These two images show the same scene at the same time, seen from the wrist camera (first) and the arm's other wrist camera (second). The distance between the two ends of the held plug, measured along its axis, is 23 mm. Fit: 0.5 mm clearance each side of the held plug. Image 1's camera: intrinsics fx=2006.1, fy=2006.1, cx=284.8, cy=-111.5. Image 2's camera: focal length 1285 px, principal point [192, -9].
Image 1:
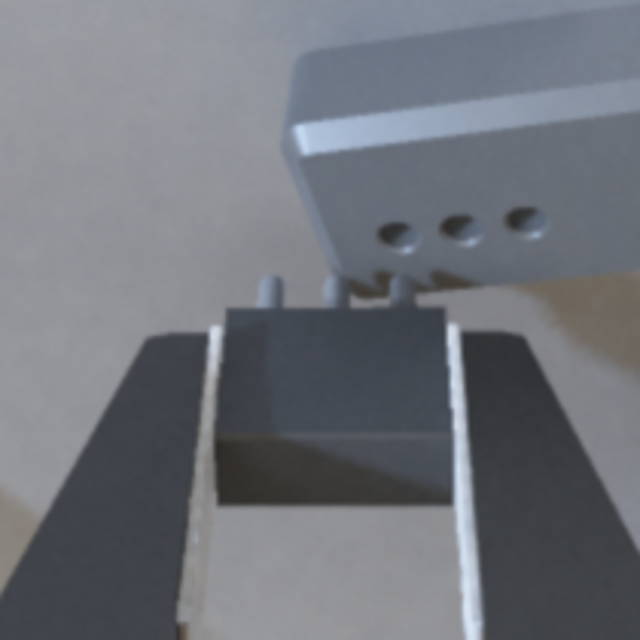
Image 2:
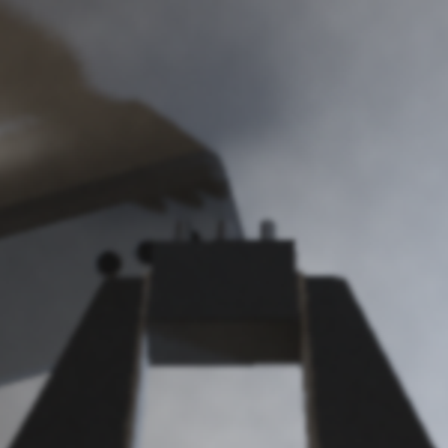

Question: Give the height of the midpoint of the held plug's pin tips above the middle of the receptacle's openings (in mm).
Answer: 3.0 mm
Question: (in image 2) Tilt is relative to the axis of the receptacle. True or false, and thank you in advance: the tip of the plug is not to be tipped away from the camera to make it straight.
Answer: False
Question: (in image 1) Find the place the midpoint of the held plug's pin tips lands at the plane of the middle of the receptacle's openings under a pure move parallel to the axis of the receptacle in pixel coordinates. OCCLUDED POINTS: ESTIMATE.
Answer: [341, 256]
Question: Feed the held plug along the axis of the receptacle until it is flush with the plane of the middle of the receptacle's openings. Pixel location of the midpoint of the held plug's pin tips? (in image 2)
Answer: [223, 220]
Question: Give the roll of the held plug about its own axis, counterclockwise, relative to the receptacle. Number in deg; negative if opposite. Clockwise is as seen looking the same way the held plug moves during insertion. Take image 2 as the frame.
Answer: -14
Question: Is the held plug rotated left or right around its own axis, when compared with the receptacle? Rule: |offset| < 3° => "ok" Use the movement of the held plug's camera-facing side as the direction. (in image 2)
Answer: right
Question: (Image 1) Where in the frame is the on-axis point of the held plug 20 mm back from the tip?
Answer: [334, 446]
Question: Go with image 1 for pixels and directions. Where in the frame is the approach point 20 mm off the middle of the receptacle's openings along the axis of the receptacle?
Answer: [449, 445]
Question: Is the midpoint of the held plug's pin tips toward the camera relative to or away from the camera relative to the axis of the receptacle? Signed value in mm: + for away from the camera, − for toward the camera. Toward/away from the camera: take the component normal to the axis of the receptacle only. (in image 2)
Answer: -2.5
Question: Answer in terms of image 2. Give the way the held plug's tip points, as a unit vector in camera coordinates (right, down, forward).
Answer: [0.03, -0.37, 0.93]
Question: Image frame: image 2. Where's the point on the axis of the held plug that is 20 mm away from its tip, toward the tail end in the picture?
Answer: [223, 327]
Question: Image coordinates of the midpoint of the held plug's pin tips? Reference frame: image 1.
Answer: [337, 285]
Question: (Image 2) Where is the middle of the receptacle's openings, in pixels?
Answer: [147, 252]
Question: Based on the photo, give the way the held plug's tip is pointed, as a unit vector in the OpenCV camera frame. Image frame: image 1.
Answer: [0.03, -0.37, 0.93]
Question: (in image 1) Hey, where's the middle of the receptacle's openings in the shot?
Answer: [461, 230]
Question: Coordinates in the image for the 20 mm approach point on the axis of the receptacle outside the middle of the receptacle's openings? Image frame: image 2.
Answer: [150, 306]
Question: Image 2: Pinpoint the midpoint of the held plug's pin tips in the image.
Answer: [225, 226]
